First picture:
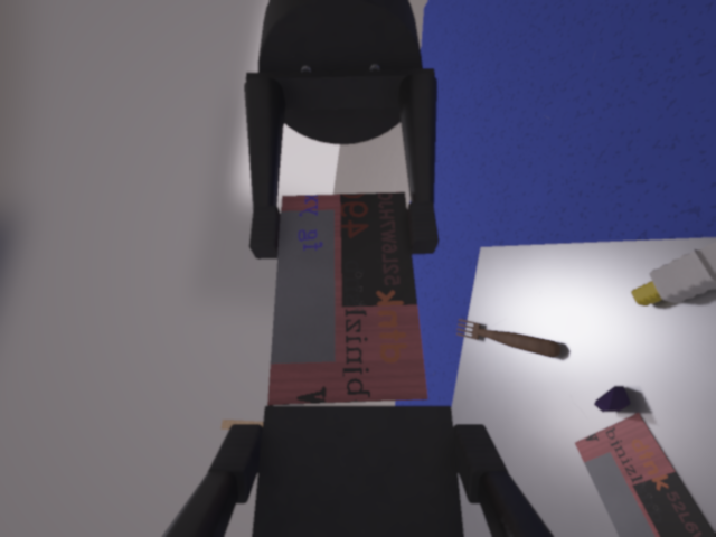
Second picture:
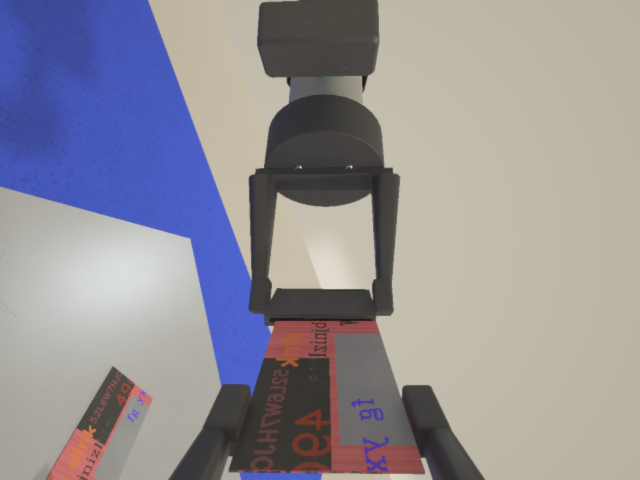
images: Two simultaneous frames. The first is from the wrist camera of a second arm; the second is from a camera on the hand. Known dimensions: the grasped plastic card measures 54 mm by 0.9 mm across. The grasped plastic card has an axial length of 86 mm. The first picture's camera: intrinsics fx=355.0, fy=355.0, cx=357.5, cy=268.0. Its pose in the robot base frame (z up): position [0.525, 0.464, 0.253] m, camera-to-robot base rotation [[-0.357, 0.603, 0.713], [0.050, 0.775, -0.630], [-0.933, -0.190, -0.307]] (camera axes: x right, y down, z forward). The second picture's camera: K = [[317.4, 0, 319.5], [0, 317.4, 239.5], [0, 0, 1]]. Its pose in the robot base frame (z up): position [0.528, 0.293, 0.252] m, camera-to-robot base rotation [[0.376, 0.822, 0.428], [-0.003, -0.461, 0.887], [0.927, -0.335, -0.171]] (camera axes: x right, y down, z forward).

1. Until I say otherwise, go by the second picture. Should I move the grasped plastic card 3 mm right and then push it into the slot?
No. That move goes the wrong way. Swing the grasped plastic card's tail end 2 degrees left, pivoting on its tip. Shift the grasped plastic card 3 mm left. Then guide it straight in.
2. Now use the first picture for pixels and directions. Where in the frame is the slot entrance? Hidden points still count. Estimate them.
(358, 405)
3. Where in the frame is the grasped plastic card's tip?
(348, 402)
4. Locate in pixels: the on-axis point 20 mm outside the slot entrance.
(358, 346)
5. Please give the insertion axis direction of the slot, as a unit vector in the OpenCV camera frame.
[0.00, 0.91, -0.41]
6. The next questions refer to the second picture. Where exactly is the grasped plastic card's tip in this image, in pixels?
(325, 321)
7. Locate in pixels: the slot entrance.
(319, 320)
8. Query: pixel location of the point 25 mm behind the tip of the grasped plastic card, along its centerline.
(325, 347)
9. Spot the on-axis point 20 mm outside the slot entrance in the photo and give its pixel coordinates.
(317, 340)
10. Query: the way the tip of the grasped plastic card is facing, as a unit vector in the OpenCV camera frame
[0.02, -0.23, 0.97]
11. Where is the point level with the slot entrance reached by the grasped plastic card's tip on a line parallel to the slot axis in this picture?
(325, 320)
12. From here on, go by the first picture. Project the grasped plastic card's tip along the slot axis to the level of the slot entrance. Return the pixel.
(348, 405)
